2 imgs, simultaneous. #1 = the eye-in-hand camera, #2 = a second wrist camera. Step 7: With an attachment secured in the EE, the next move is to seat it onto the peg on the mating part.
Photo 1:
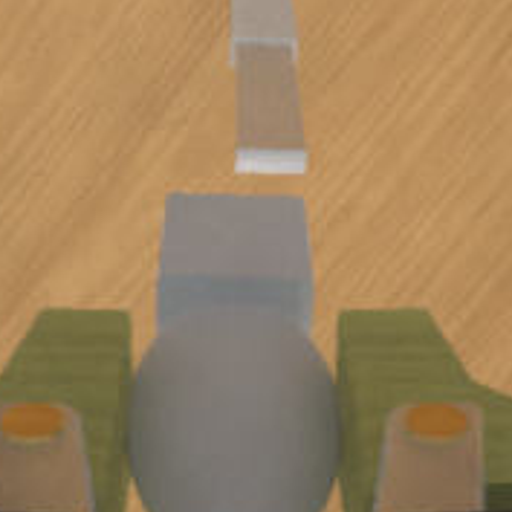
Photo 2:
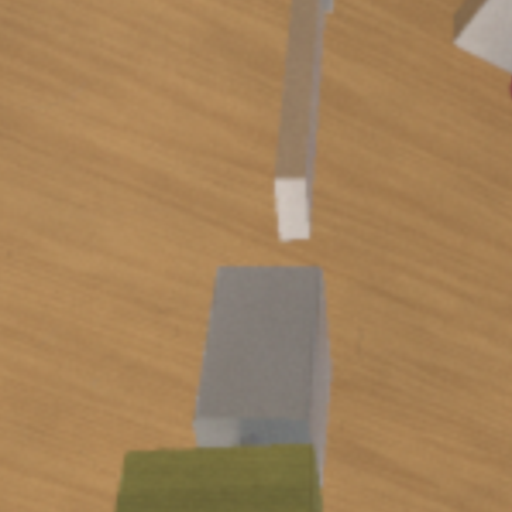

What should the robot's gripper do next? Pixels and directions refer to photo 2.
Shift the attachment 0.7 mm right and 4.5 mm away from the camera. Then slide it straight on.
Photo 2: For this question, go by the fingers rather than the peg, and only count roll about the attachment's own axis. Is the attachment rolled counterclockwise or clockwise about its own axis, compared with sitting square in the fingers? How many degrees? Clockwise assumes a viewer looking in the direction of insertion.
Clockwise, 1.6°
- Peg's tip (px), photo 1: (271, 161)
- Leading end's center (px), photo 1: (234, 232)
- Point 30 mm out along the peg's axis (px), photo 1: (279, 277)
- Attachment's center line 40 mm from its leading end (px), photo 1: (233, 463)
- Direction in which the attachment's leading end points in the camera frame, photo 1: [0.00, -0.33, 0.94]
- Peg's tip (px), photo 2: (292, 210)
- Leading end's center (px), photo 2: (276, 320)
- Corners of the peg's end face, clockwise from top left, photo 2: (274, 179), (305, 179), (309, 239), (280, 239)
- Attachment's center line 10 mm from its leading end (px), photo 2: (266, 403)
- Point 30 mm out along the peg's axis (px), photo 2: (274, 437)
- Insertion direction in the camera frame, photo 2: [0.03, -0.82, 0.57]
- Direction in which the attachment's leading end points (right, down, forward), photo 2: [0.06, -0.82, 0.57]
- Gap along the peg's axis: 19.8 mm
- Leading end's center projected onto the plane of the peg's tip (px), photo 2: (288, 178)
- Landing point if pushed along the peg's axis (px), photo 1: (234, 161)
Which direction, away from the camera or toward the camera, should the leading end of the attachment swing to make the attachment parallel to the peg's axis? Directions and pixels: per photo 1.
Away
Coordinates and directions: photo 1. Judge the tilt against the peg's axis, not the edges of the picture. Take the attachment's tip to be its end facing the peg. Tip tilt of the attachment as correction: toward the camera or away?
As correction, the tip should be tilted 1.5° away from the camera.
